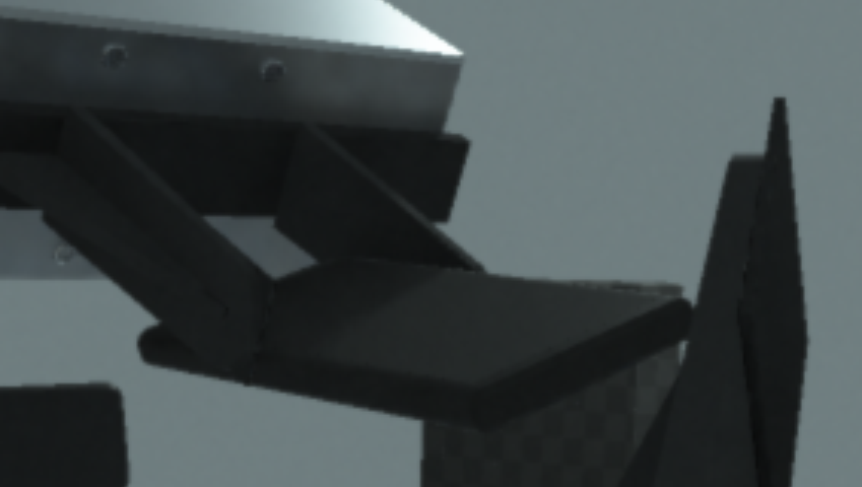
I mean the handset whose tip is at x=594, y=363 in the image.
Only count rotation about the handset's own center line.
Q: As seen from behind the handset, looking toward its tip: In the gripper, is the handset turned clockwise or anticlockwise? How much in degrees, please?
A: Clockwise, 20°
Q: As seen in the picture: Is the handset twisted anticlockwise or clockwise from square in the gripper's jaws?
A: Anticlockwise
